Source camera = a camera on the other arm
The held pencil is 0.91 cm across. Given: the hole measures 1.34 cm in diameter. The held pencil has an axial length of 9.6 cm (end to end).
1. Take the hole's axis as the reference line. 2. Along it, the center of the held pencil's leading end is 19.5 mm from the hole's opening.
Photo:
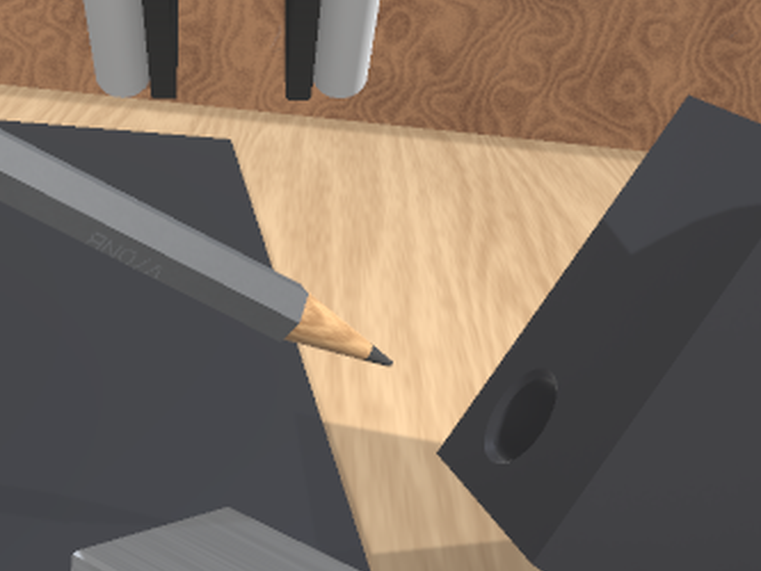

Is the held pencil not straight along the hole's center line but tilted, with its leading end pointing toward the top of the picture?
Yes

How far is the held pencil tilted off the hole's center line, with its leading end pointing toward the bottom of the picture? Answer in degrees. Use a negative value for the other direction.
-6.0

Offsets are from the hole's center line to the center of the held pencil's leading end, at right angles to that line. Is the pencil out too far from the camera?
Yes

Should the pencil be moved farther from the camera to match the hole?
No
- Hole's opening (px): [520, 415]
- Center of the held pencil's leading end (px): [391, 364]
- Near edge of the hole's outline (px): [540, 428]
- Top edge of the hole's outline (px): [545, 376]
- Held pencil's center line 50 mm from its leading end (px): [89, 210]
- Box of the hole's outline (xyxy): [489, 374, 552, 457]
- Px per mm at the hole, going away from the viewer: 3.5
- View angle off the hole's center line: 61.3°
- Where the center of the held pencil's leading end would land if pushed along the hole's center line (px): [494, 433]
